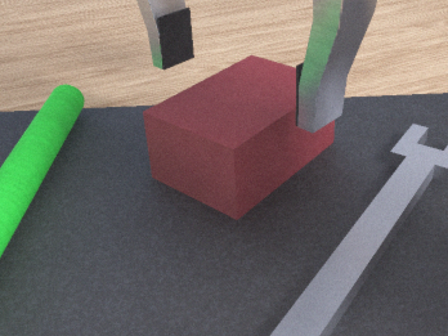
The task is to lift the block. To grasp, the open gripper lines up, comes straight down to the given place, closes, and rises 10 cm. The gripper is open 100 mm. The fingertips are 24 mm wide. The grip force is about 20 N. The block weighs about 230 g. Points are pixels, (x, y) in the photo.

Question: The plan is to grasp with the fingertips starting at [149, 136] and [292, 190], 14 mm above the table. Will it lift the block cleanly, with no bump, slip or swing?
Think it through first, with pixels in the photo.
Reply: Way in: clear.
The fingers overlap it by 29 mm from their tips.
Width at the pads: 64 mm
Once gripped, the pads press on it head-on.
Weight: about 230 g
Center of mass: [245, 128], 28 mm horizontally from the middle of where it's gripped
The pads can hold that.
Answer: Yes.
